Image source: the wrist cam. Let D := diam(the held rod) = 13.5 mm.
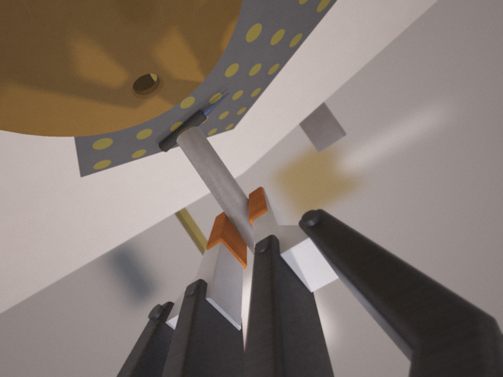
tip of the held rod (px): (186, 132)
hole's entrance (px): (148, 86)
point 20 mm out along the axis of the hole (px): (170, 120)
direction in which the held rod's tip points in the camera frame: [-0.57, -0.82, 0.02]
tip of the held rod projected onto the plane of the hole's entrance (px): (155, 86)
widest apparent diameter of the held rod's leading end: 19 px
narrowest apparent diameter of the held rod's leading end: 8 px

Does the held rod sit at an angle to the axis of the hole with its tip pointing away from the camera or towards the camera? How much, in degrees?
0°
